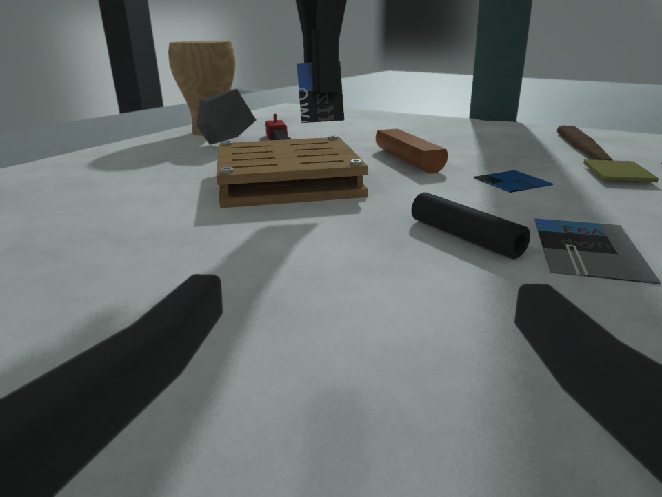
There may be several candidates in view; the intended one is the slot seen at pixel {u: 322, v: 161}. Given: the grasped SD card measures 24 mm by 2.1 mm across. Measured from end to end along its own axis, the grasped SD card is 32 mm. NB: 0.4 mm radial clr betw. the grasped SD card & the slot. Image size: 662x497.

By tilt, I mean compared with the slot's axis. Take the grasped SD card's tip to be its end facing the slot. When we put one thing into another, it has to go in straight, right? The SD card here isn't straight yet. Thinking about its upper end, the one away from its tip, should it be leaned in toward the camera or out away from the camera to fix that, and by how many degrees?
In toward the camera, 20 degrees.
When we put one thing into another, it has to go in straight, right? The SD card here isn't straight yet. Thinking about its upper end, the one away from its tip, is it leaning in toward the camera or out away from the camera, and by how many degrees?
Out away from the camera, 20 degrees.
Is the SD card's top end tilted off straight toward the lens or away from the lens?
Away from the lens, 20 degrees.
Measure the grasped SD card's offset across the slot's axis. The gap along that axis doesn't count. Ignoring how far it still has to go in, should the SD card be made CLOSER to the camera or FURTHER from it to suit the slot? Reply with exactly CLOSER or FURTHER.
CLOSER
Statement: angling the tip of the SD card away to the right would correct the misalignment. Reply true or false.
false
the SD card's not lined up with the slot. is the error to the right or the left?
to the right
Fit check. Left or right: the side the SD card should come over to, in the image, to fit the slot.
Left
